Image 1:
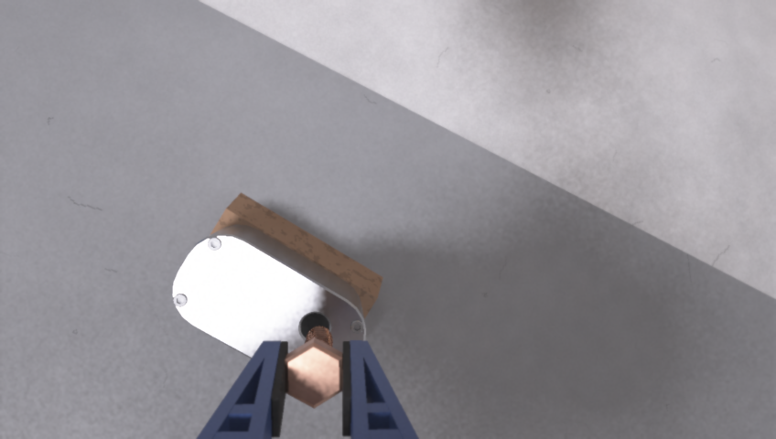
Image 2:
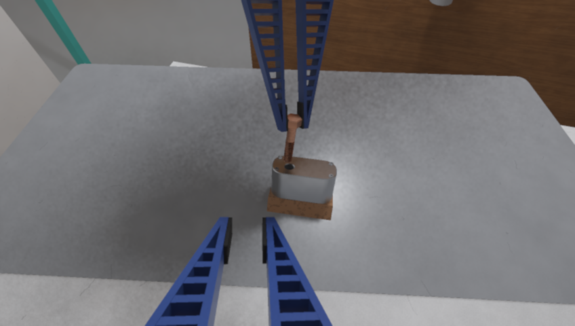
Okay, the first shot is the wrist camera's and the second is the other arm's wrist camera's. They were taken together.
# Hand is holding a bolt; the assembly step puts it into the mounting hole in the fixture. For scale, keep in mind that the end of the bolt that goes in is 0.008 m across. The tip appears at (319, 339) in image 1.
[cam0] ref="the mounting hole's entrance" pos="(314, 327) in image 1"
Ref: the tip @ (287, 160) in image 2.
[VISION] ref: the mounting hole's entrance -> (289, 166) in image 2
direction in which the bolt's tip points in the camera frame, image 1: [-0.09, 0.03, 1.00]
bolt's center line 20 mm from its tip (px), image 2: (289, 143)
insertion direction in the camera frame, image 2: [-0.05, 0.83, 0.56]
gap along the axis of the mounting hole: 6.5 mm
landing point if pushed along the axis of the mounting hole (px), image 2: (287, 165)
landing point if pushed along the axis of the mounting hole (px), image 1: (320, 333)

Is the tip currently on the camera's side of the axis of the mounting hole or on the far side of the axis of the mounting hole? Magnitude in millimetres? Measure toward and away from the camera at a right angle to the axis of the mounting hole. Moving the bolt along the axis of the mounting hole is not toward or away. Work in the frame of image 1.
1.6 mm to the far side

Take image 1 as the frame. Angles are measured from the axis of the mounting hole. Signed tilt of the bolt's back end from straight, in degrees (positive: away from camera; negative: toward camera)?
-7.1°
